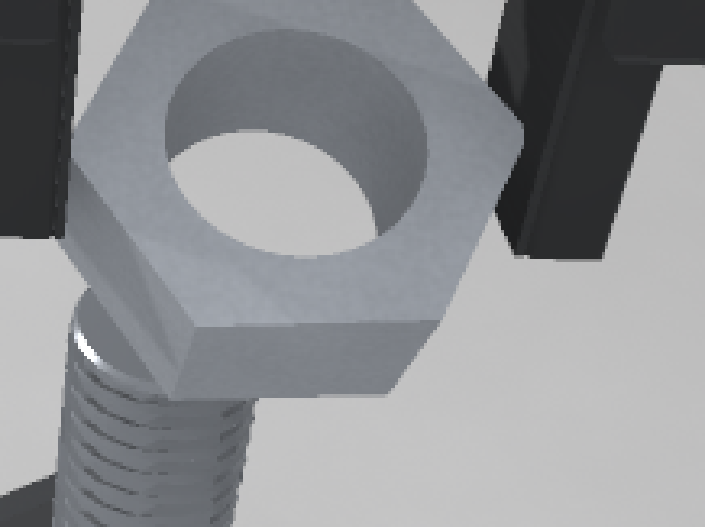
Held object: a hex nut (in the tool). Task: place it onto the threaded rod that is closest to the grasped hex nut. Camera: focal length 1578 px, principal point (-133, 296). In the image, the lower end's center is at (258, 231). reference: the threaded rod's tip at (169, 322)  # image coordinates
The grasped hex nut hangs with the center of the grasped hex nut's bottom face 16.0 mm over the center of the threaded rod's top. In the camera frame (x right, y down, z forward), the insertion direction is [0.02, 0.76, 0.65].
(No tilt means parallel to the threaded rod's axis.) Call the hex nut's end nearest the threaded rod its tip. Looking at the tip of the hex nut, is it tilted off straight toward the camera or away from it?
Away

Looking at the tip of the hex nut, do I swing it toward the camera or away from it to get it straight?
Toward

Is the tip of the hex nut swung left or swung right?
It's swung left.

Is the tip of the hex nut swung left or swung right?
It's swung left.

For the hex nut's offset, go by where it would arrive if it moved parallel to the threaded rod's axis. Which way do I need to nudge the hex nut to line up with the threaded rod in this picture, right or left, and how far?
Left, 6.9 mm

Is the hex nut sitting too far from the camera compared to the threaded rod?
No

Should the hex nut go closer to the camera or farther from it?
Farther

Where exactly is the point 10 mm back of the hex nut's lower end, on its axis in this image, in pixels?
(279, 180)

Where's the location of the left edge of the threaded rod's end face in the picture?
(79, 308)

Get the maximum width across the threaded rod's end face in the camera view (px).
184

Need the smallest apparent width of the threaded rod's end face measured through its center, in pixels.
118

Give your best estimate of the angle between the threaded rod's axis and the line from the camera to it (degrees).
49

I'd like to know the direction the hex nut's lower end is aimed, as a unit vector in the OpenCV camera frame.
[0.06, 0.40, 0.92]

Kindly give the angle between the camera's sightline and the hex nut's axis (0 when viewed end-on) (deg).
28

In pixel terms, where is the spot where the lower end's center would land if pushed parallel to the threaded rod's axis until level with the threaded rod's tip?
(235, 361)
